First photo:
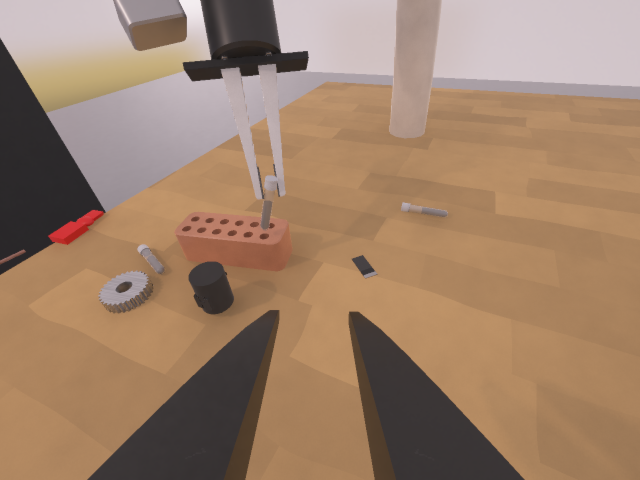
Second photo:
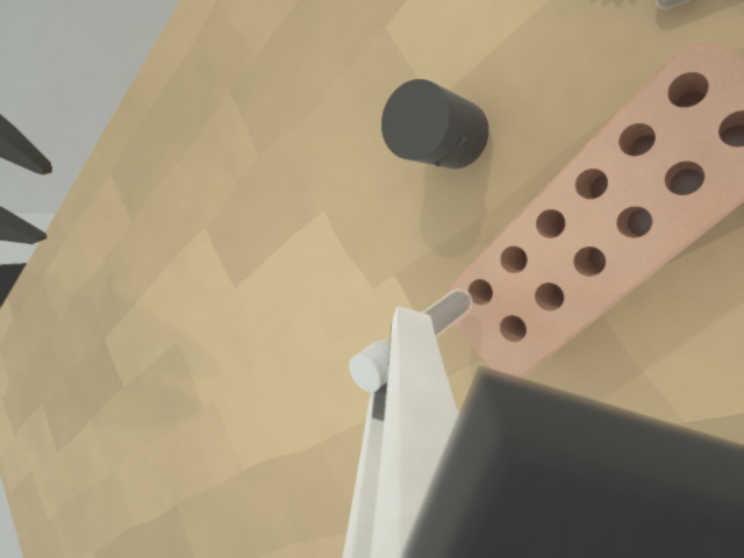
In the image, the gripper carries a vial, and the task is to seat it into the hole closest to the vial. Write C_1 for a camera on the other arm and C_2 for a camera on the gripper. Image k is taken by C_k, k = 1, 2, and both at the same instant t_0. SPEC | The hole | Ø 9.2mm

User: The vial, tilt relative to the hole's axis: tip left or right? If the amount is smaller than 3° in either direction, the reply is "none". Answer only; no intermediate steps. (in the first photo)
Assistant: Left

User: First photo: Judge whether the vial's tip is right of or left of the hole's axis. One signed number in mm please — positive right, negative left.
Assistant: 1.2

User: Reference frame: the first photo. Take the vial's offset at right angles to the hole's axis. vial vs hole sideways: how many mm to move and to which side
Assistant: 1.2 mm, left

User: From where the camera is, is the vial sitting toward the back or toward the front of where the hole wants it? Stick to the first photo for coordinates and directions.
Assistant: front

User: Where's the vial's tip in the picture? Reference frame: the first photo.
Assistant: (264, 229)

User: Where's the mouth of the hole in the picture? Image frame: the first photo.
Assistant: (264, 236)

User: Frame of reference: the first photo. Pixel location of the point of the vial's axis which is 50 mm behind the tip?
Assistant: (271, 181)

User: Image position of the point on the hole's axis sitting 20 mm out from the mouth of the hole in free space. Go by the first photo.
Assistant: (260, 219)

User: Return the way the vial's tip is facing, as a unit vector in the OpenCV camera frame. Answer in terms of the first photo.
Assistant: [-0.23, 0.78, 0.58]

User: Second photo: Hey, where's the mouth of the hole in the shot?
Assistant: (480, 292)

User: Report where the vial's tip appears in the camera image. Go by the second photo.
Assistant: (465, 297)

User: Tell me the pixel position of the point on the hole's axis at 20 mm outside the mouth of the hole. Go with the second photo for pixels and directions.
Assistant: (455, 299)

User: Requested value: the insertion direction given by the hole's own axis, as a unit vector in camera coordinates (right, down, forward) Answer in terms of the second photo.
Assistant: [0.58, -0.08, 0.81]

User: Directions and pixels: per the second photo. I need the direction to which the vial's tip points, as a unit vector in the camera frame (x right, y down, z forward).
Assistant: [0.64, -0.33, 0.70]

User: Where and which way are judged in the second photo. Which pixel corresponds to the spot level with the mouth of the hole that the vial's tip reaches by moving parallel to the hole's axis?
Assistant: (476, 294)

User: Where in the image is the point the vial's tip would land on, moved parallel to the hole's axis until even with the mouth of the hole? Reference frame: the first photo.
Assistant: (265, 236)

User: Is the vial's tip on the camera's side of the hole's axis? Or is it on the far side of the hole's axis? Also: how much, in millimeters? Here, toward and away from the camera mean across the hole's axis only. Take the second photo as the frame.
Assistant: Far side, 1.7 mm

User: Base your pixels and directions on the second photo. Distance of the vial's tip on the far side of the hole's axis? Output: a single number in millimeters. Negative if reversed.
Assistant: 1.7
